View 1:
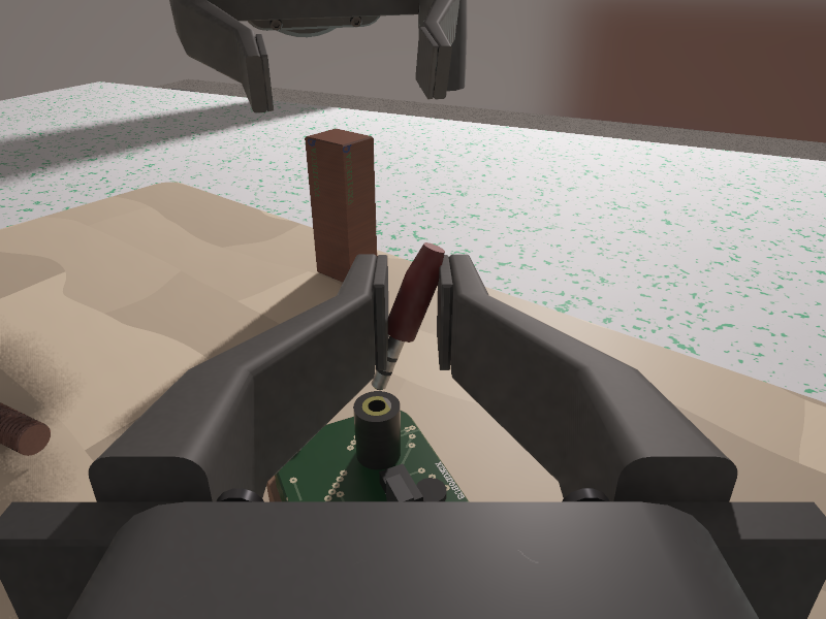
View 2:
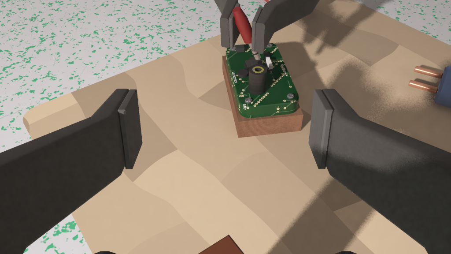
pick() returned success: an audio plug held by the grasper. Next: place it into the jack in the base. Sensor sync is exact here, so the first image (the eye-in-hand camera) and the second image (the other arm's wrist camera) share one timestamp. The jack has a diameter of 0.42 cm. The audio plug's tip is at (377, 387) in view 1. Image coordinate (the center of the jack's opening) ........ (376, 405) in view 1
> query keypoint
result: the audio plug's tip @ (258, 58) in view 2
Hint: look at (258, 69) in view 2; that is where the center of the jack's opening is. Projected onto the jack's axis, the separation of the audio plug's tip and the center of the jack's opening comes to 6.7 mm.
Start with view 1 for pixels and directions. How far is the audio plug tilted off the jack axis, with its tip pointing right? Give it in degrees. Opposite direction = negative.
-21
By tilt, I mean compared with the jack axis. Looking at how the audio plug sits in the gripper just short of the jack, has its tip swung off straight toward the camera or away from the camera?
Its tip has swung 7° toward the camera.
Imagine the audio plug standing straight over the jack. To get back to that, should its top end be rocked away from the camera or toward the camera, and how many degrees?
Toward the camera, 7 degrees.
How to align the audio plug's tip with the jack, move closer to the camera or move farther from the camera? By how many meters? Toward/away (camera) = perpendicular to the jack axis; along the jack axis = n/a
Farther, 0.0015 m
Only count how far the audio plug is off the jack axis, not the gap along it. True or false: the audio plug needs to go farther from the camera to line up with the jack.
True
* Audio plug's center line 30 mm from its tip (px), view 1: (426, 266)
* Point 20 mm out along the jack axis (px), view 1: (374, 333)
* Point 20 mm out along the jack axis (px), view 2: (259, 39)
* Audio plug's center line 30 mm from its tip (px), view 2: (239, 15)
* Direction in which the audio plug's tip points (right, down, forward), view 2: [0.39, 0.64, 0.66]
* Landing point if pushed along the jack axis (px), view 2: (257, 68)
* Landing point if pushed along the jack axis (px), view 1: (378, 410)
